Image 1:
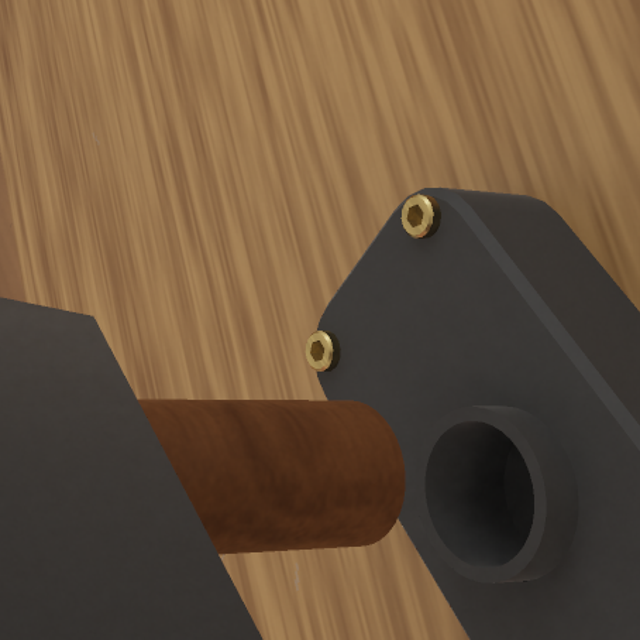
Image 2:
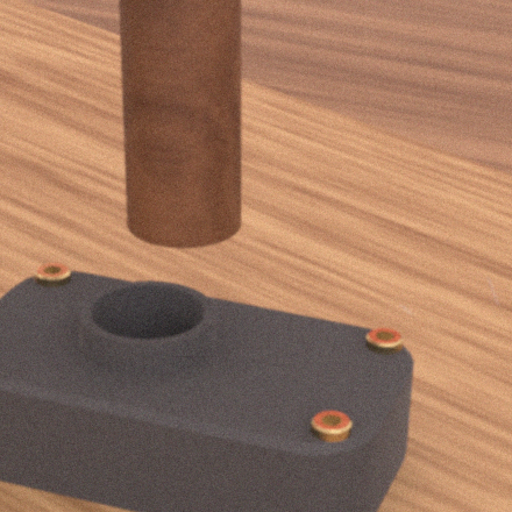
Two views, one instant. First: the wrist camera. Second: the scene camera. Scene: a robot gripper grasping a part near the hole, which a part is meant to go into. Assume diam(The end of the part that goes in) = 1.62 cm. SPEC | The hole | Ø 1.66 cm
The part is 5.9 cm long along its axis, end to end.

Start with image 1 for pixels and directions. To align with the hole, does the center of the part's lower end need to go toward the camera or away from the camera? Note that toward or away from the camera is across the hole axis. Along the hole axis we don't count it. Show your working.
Image 1: leading end at (353, 472), hole at (477, 493)
Image 2: leading end at (184, 222), hole at (147, 311)
Let g be the gap along the axis, d the offset away from image 1's camera, and s the offset downward in image 1
s ≈ -2.8 mm
In image 1 it looks 13.2 mm out along the axis: 0.7 g + 0.72 d + 0.01 s = 13.2
In image 2 it looks 5.2 mm across the axis (right is positive): 0.87 d - 0.5 s = 5.2
Solving: g = 14.4 mm, d = 4.4 mm
So: toward

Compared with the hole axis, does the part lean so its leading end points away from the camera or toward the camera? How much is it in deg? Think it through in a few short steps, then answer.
If it were straight, the part would be seen about 48° from end-on
It's seen about 47° from end-on
Its rear end leans 48 - 47 = 1° toward the camera, so its leading end points away from the camera
So: away, 1°

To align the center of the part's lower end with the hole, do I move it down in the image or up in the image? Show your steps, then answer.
Leading end at (353, 472), hole at (477, 493)
Gap along the axis ≈ 14.5 mm
Pushed straight in, it lands at (446, 470)
Its miss has a component of 24.5 px up in the image
Scale that way ≈ 8.82 px/mm
Offset = 24.5 / 8.82 = 2.8 mm
So: down

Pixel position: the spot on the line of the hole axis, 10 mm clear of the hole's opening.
(412, 496)

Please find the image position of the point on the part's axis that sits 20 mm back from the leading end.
(214, 476)

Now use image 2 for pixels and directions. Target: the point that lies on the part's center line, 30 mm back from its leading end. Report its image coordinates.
(180, 21)

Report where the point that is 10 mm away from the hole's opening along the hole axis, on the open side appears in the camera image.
(147, 250)

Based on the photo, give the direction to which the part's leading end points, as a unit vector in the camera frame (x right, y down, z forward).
[-0.05, 0.88, 0.47]

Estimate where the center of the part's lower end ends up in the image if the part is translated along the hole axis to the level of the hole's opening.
(183, 311)

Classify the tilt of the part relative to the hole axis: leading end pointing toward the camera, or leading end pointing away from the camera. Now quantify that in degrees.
away, 1°
